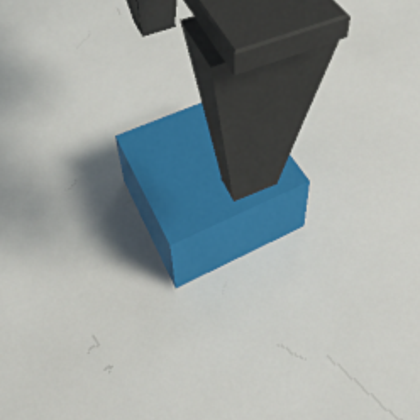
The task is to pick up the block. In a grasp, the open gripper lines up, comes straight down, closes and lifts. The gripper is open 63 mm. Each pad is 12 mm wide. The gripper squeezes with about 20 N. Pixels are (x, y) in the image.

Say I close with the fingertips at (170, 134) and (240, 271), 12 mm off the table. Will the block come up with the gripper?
Yes
